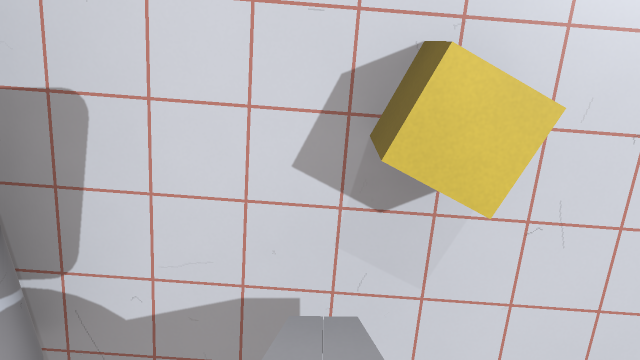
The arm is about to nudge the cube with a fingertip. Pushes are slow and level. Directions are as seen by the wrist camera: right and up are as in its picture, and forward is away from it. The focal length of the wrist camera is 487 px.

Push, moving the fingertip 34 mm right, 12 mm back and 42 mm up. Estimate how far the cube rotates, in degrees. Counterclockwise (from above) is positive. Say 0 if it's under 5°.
29
